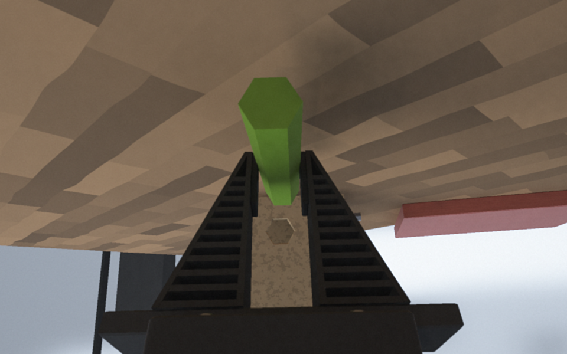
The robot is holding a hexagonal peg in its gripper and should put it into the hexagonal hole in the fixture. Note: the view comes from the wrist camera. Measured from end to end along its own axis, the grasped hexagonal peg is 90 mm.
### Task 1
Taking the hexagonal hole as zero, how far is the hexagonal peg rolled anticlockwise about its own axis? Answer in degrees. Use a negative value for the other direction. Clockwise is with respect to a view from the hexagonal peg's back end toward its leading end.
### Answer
-1
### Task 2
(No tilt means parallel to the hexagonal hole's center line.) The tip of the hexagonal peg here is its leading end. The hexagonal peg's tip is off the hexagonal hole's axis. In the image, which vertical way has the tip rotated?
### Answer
Up
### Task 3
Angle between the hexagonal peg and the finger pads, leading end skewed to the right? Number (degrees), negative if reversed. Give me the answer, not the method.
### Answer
2
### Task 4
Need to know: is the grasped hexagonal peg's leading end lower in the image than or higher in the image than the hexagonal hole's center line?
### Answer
Higher
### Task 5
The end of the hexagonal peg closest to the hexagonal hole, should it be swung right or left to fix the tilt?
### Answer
It should be swung left.
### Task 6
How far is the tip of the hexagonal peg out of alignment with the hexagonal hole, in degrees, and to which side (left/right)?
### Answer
2 degrees, right
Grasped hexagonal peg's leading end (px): x=282, y=191
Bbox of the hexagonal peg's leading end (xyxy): [266, 177, 298, 205]
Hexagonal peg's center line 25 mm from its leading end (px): x=280, y=176
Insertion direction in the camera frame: [0.00, 0.30, 0.95]
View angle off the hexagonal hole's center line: 10°
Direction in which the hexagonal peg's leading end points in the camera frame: [0.03, 0.27, 0.96]
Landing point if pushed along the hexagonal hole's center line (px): x=282, y=221
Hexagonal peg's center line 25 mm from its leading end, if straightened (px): x=282, y=174
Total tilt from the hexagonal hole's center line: 3°
